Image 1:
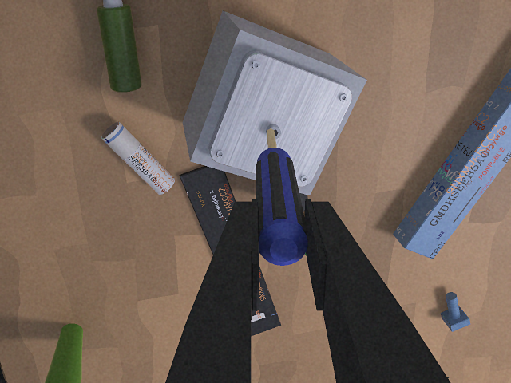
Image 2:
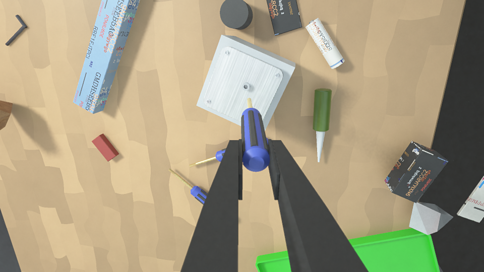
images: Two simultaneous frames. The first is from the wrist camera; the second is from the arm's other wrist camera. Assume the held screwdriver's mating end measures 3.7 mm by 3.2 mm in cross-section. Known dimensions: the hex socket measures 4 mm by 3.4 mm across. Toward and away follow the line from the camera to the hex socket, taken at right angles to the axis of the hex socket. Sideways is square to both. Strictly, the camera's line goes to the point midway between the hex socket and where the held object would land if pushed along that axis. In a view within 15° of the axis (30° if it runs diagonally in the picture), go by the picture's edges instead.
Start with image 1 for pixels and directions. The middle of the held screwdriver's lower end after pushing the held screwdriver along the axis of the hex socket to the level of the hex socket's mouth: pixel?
(262, 119)
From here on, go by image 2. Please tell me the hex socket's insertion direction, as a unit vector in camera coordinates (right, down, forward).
[0.19, -0.32, 0.93]
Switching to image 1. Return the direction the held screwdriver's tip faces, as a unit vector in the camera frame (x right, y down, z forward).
[0.00, -0.40, 0.92]
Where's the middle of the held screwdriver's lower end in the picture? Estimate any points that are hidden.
(270, 132)
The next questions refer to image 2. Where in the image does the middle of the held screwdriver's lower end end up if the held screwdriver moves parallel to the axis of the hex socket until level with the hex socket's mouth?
(252, 95)
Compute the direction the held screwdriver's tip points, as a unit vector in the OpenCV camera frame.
[0.00, -0.40, 0.92]
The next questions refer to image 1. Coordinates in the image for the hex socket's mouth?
(274, 133)
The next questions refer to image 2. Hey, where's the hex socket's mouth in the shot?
(245, 86)
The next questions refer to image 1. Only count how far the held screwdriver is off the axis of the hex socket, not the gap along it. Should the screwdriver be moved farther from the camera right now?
Yes
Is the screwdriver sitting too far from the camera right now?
No
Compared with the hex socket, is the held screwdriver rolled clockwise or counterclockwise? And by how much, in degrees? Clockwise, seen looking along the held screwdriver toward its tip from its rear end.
Can't tell exactly from this view: probably between 11 degrees counterclockwise and 45 degrees counterclockwise. A closer look or another angle would help.
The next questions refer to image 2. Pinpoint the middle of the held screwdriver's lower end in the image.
(249, 99)
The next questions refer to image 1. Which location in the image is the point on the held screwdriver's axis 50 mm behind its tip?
(275, 172)
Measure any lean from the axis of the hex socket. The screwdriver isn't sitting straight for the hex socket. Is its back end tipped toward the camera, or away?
Toward
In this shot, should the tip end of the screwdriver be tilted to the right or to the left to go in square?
It should be tilted to the left.
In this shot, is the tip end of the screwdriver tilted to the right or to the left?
It's tilted to the right.
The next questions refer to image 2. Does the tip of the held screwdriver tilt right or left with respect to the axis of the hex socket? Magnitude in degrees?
Left, 11 degrees
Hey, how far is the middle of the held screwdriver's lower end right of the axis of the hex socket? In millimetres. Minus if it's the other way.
6
